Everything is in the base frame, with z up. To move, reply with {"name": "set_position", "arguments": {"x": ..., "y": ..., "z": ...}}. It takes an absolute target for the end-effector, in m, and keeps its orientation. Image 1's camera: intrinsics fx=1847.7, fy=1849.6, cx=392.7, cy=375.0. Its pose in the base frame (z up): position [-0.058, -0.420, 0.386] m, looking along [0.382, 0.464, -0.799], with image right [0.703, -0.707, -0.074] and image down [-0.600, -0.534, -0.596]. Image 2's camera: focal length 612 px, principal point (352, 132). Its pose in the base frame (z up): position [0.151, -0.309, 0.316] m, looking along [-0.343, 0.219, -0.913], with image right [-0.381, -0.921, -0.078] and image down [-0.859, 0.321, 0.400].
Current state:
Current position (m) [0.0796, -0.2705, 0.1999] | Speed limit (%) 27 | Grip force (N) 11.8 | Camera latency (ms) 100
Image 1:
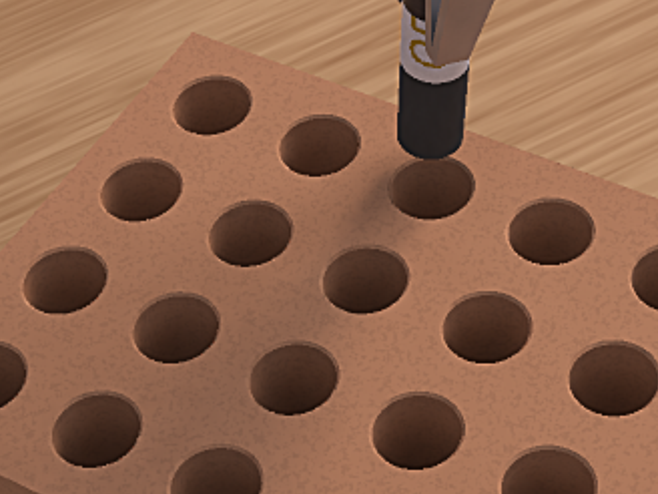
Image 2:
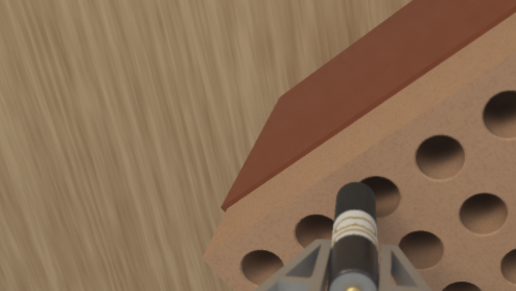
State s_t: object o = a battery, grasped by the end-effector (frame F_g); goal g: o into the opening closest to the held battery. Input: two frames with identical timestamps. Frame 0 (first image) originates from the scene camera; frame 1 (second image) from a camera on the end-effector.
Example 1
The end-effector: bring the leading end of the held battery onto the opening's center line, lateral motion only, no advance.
{"name": "set_position", "arguments": {"x": 0.0753, "y": -0.2746, "z": 0.1999}}
